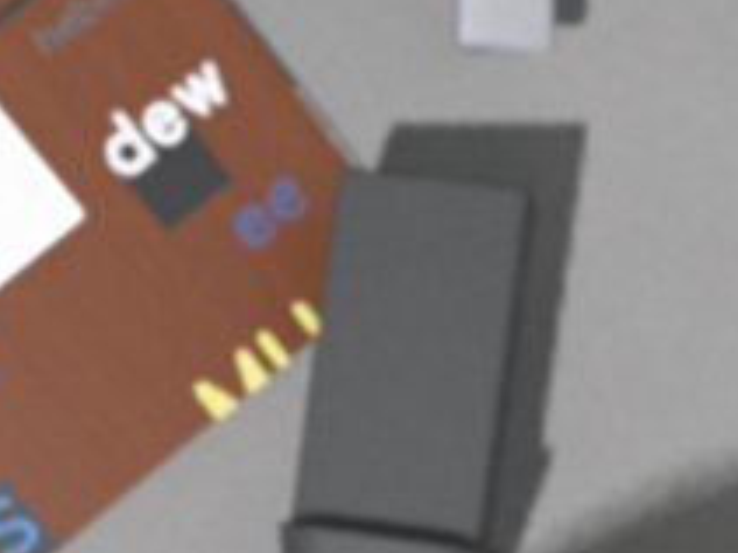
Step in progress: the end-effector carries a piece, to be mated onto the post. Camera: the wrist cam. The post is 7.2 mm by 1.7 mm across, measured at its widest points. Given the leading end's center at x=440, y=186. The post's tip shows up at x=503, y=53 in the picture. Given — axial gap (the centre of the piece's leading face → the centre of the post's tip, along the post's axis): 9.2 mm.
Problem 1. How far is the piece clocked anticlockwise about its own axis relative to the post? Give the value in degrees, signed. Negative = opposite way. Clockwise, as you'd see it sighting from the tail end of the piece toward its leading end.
21
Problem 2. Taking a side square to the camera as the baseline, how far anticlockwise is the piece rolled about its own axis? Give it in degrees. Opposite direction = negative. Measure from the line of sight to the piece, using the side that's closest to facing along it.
9
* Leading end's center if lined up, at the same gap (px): x=503, y=187
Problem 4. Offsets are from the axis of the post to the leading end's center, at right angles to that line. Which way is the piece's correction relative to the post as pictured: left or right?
Right
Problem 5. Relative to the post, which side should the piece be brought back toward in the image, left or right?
Right
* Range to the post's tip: 13.0 cm
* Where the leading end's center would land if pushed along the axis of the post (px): x=441, y=50
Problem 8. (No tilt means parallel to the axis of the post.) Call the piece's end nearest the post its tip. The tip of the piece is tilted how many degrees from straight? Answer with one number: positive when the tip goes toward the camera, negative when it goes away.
-2°
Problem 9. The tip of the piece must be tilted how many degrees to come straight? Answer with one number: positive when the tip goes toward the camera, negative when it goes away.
+2°
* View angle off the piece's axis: 81°
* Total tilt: 8°
